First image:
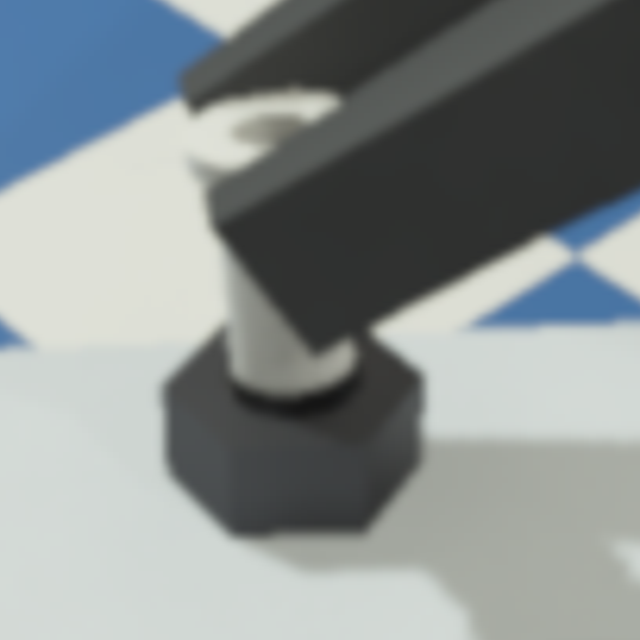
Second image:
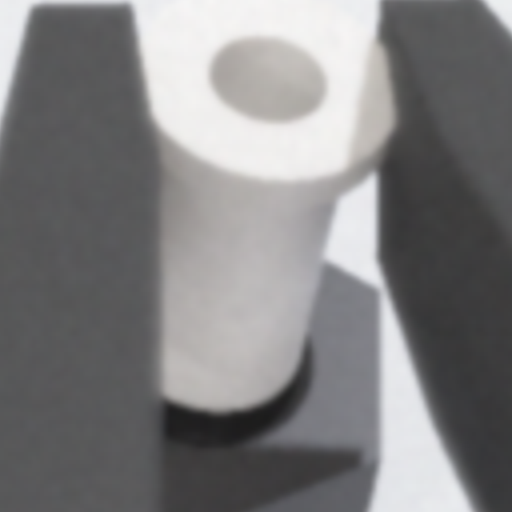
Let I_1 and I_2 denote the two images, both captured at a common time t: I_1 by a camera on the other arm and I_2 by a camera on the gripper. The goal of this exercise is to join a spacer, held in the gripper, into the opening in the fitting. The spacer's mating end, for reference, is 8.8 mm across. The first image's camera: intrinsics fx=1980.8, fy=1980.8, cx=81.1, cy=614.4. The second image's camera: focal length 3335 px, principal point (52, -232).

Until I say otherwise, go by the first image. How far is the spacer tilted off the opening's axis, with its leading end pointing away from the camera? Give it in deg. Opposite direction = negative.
-3
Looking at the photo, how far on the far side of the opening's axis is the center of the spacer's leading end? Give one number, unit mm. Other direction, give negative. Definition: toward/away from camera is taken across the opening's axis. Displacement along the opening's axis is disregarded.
0
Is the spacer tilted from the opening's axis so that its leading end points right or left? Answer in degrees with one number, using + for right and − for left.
+5
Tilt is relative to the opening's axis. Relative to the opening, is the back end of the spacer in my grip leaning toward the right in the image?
No
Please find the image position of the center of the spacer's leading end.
(292, 360)
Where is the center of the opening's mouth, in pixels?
(293, 379)
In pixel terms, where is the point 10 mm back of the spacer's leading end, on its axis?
(280, 237)
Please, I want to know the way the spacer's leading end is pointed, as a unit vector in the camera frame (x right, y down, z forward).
[0.15, 0.79, 0.60]
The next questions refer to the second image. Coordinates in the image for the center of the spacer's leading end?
(209, 336)
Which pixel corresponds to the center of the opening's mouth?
(208, 357)
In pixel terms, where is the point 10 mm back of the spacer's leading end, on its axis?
(240, 199)
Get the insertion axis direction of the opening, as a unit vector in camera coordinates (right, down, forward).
[-0.05, 0.70, 0.71]
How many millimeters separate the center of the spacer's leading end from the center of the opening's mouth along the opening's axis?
2 mm
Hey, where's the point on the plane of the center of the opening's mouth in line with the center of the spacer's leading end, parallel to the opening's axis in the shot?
(206, 356)
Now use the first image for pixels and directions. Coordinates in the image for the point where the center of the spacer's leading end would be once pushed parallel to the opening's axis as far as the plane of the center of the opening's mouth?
(292, 380)
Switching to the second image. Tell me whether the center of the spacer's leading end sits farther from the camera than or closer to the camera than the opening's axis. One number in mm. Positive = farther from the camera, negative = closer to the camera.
0
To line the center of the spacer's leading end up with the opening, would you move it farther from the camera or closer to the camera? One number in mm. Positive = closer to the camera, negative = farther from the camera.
0
